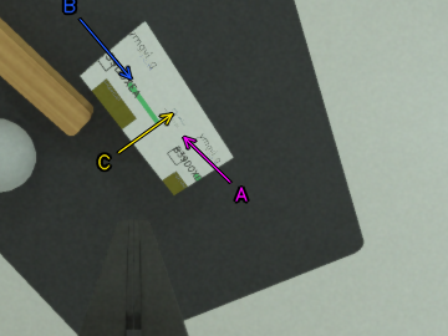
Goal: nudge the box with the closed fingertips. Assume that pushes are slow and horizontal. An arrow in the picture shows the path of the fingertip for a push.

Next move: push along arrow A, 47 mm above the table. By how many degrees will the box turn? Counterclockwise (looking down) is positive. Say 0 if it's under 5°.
0
